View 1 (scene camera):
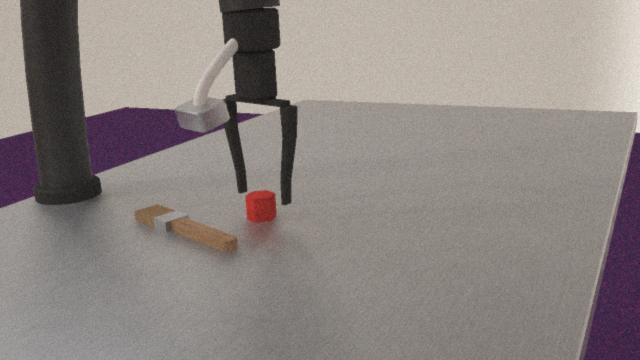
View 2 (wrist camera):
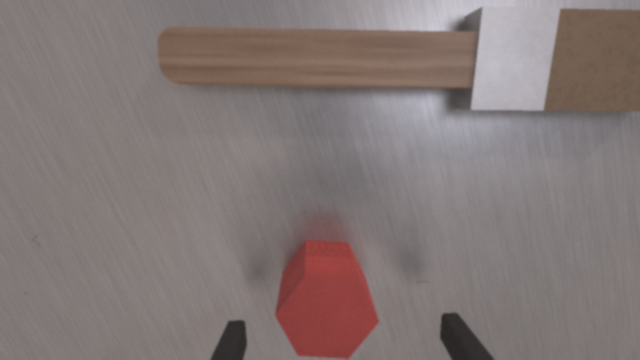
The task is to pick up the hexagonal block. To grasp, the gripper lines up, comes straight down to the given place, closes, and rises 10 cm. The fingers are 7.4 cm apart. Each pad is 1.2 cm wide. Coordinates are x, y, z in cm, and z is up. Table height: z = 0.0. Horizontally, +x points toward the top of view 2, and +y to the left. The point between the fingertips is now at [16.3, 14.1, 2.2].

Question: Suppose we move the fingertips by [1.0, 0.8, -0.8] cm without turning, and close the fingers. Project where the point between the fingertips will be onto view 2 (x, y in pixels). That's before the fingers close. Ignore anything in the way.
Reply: [322, 295]

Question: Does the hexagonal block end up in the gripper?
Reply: Yes.

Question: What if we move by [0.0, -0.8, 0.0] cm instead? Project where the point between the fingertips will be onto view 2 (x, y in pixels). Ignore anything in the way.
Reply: [363, 329]
